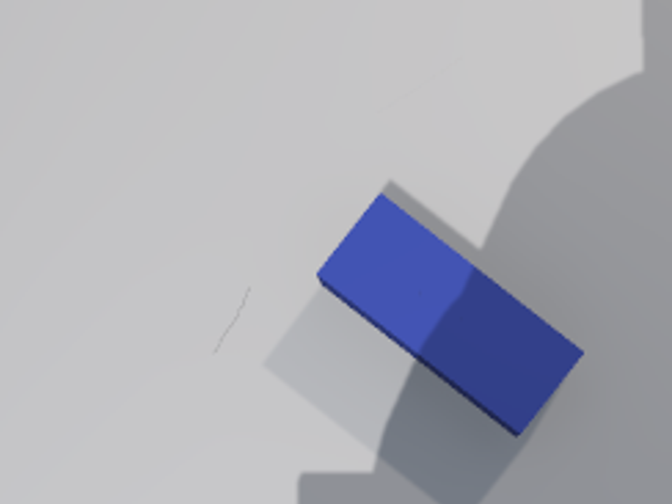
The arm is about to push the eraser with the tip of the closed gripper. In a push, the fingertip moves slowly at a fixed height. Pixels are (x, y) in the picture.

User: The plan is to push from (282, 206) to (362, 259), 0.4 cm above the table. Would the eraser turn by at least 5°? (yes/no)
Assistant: no

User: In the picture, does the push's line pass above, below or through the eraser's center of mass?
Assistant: Through it

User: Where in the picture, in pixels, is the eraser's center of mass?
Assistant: (449, 317)
